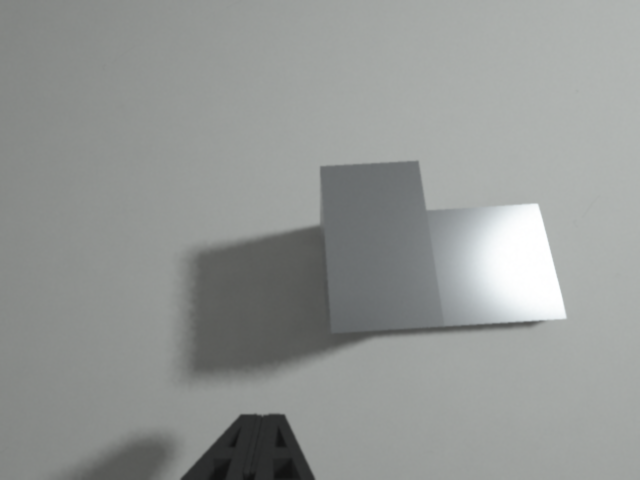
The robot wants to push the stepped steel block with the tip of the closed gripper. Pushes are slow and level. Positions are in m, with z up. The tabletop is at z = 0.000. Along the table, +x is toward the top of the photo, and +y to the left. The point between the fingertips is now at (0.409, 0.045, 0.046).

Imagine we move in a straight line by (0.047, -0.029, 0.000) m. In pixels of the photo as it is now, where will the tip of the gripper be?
(358, 267)

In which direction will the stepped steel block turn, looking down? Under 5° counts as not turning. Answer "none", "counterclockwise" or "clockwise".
clockwise
